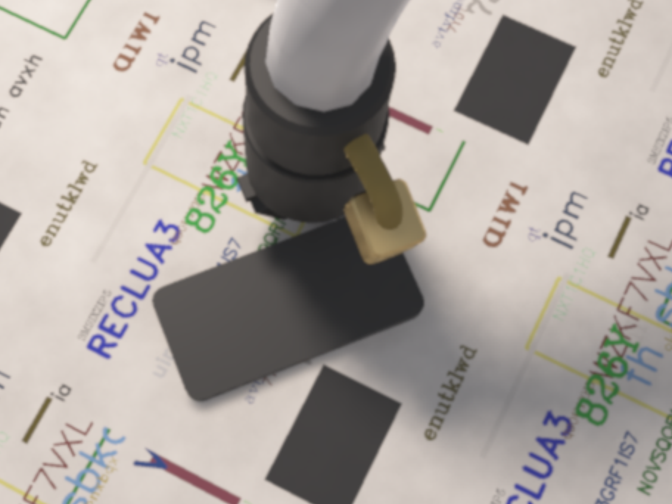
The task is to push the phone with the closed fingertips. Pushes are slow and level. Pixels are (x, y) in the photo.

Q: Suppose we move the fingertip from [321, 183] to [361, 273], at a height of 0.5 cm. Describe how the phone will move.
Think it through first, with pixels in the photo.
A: In the photo, it goes mostly down.
The center of mass is at [287, 303].
The push's line passes right of the center of mass.
Pushing down, right of the center of mass, turns it clockwise.
Answer: It slides, and turns clockwise by about 25° (seen from above).
